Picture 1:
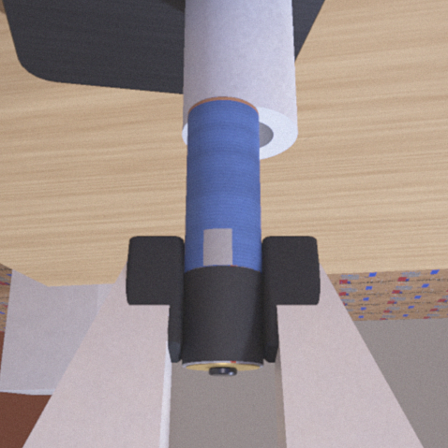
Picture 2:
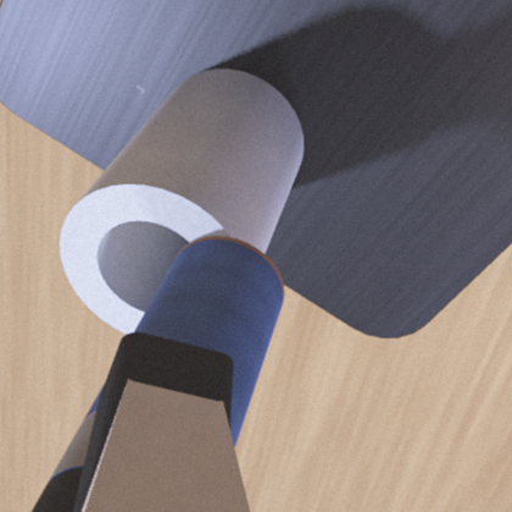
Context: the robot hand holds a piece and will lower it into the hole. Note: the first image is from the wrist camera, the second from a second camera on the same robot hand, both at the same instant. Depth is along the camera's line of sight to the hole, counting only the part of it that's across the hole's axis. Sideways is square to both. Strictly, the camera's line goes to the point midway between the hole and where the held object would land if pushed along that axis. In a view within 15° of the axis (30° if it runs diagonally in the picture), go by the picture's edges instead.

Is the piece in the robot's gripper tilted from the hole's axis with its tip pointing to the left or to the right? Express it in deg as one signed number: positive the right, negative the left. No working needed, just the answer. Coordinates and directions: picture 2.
0
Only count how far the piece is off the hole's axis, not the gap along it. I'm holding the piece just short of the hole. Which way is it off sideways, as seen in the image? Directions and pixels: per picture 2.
Right.
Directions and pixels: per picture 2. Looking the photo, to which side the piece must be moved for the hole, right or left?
Left
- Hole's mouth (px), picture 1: (239, 136)
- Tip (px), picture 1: (223, 114)
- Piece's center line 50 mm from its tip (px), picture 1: (222, 367)
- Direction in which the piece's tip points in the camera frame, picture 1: [0.00, -0.95, 0.31]
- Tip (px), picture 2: (228, 282)
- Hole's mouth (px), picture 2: (151, 270)
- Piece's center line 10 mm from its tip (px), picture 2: (203, 337)
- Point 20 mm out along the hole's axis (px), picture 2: (81, 387)
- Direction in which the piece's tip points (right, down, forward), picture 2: [0.22, -0.47, 0.85]
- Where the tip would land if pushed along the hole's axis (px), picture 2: (228, 281)
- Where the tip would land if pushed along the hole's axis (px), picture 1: (223, 113)
